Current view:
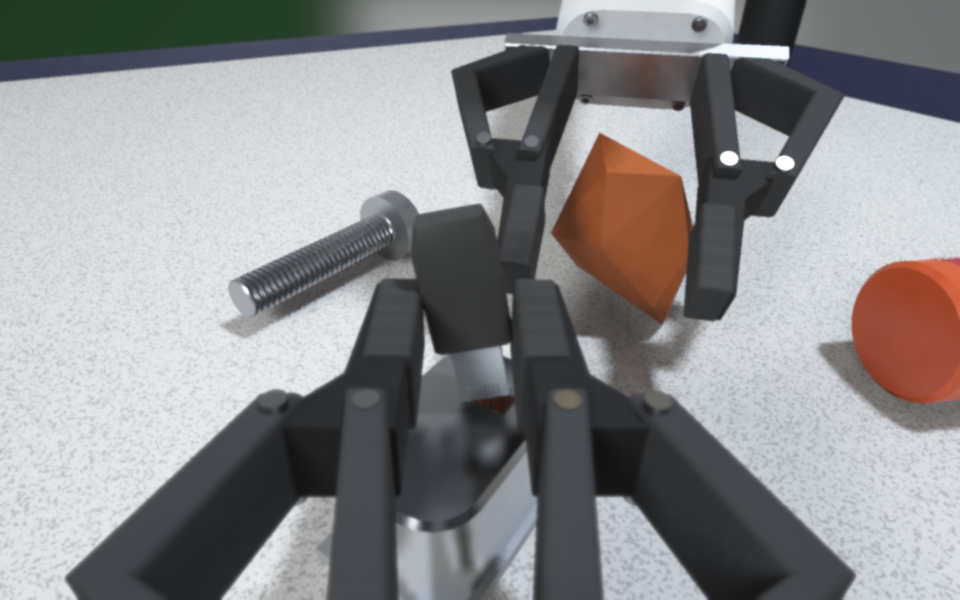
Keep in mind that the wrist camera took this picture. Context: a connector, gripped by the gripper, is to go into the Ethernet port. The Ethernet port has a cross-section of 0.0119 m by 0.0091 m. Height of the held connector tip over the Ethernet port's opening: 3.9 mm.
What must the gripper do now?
Tilt the connector's upper end 11.5° right and 7.8° towards the camera, pivoting on its tip. Twist it 33.9° clockwise, as seen from its upper end. Shift the connector 1.1 mm right and 2.1 mm away from the camera. Then slide it straight in.
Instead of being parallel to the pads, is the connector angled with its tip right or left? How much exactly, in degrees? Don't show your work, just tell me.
right, 11.1°
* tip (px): (485, 391)
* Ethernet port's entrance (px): (489, 397)
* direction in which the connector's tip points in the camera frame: [0.18, 0.89, 0.42]
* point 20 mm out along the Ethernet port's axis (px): (491, 333)
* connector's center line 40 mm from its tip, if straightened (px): (489, 246)
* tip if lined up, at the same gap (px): (489, 385)
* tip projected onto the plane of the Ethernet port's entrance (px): (484, 402)
